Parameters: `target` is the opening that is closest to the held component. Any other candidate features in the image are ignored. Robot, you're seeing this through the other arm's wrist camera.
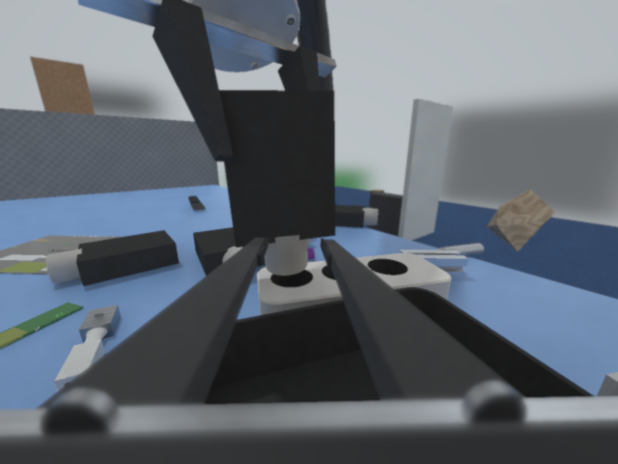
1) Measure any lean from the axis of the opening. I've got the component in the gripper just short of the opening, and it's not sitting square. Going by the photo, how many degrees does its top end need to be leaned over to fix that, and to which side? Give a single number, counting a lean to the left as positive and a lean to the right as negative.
-2°

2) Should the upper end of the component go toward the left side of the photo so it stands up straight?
No

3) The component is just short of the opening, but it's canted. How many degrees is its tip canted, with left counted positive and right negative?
-2°

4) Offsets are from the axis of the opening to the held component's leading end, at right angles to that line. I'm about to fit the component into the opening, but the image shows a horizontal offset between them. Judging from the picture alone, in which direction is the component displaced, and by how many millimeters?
Left, 2.9 mm.

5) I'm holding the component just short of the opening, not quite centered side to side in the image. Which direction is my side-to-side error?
Leftward.
